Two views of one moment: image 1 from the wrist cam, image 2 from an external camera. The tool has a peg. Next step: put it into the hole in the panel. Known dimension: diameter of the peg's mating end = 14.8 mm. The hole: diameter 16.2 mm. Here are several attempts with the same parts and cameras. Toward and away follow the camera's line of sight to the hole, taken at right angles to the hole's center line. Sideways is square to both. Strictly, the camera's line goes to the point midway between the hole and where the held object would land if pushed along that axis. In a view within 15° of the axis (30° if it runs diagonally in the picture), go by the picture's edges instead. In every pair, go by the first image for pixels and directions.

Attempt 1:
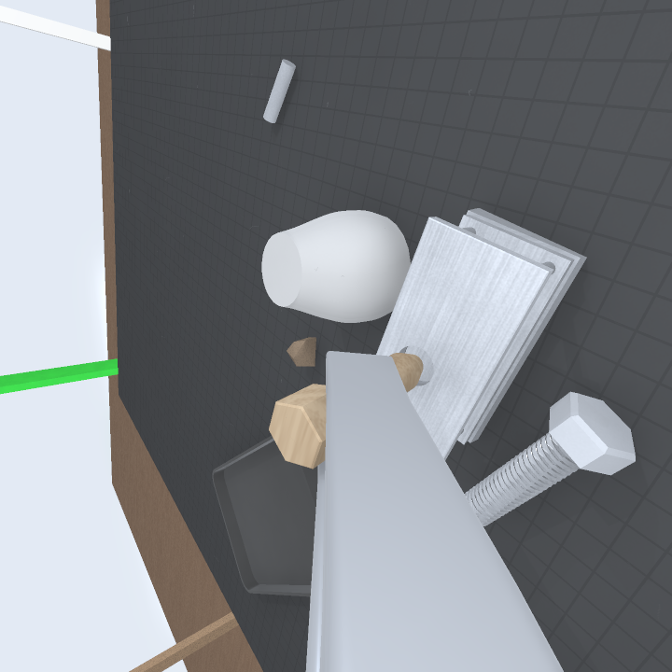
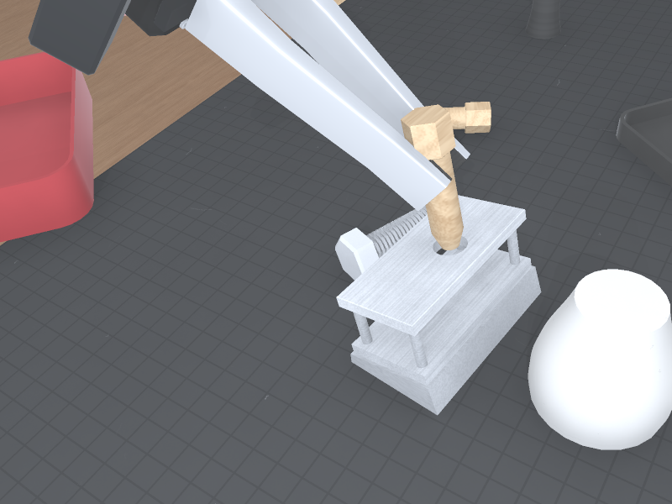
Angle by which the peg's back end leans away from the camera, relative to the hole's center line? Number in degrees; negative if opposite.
0

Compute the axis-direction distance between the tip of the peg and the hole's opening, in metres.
0.0005

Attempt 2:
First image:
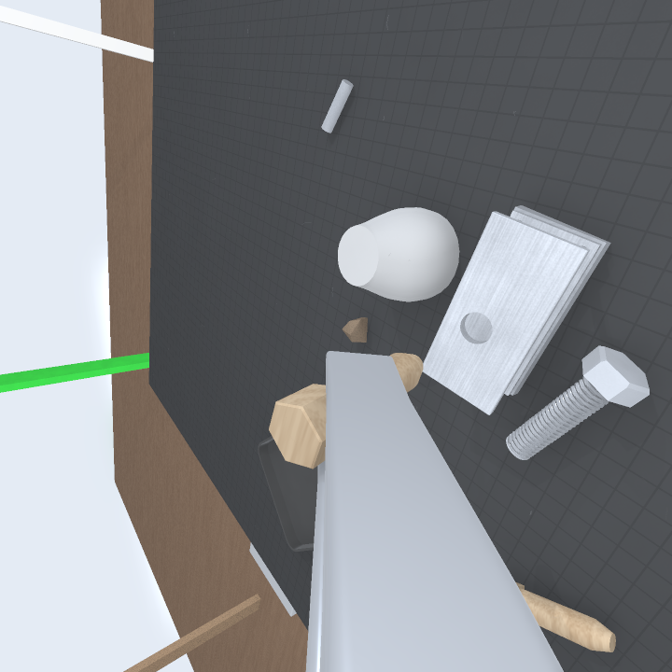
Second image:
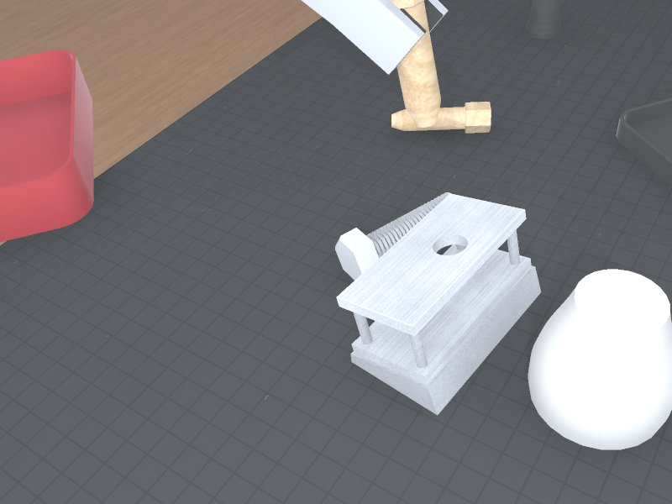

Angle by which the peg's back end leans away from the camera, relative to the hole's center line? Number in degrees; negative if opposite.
0

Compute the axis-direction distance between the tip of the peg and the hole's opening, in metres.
0.0630

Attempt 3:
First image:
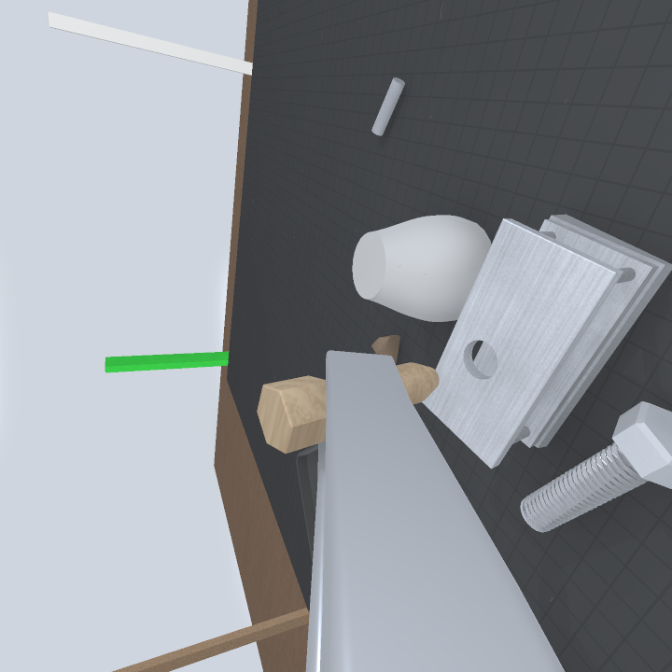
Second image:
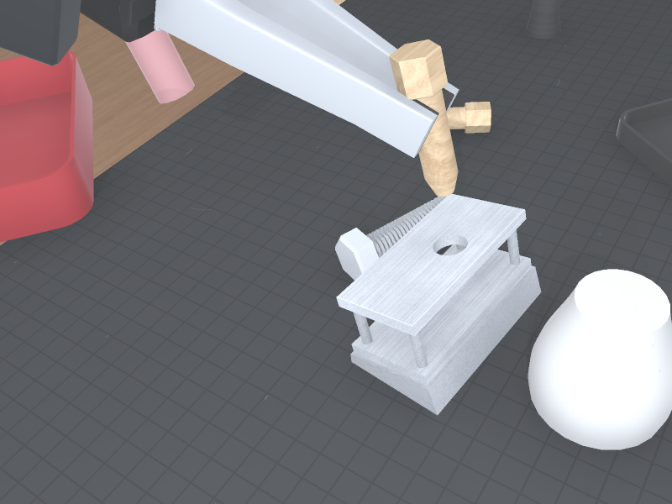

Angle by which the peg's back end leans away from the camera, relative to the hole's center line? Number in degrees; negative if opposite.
-2

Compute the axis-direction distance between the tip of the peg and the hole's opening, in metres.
0.0280

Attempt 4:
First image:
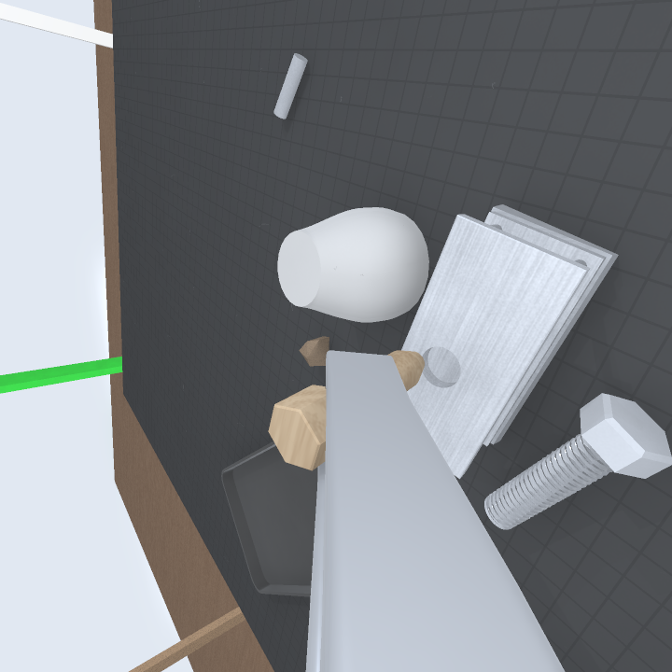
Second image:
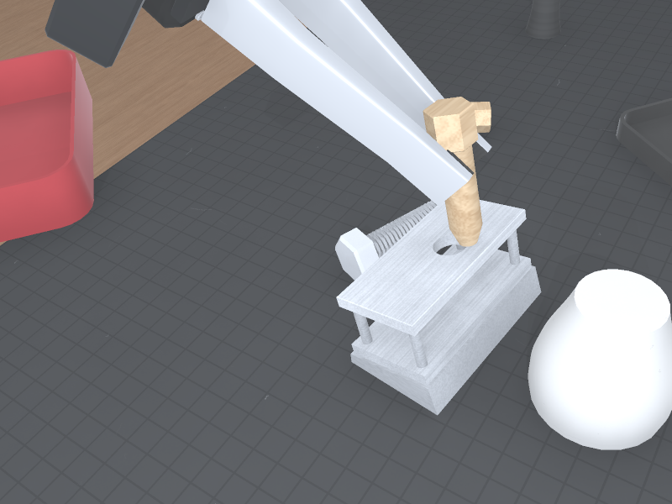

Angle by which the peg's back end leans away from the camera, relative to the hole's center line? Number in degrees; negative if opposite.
1

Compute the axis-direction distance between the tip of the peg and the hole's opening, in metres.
0.0030

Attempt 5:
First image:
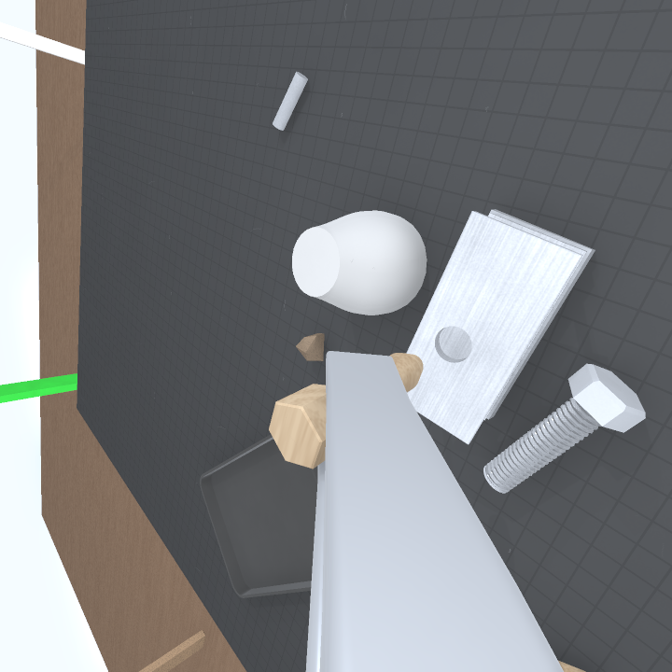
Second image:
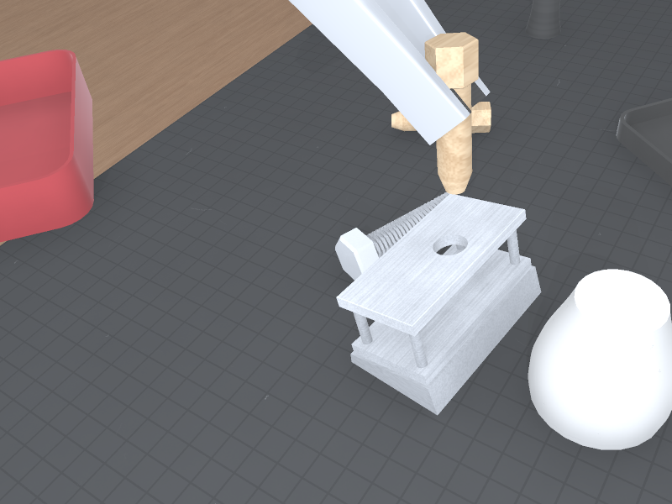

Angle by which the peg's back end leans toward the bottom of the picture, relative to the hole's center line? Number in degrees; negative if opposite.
3

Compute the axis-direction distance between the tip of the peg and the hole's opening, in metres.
0.0287

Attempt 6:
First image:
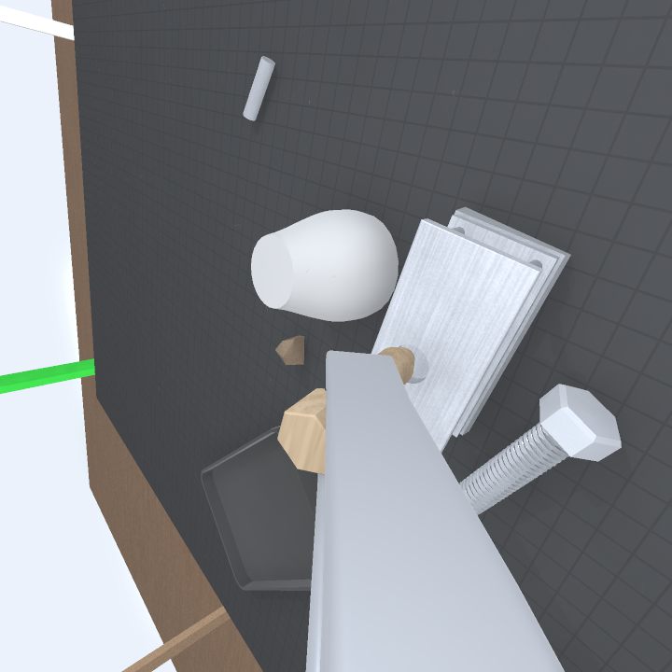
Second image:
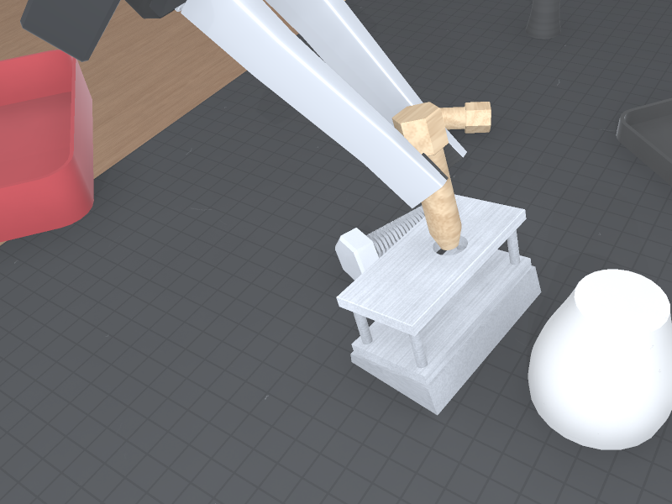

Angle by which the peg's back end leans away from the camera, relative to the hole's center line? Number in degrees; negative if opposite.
-2

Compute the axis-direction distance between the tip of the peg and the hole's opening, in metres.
0.0027
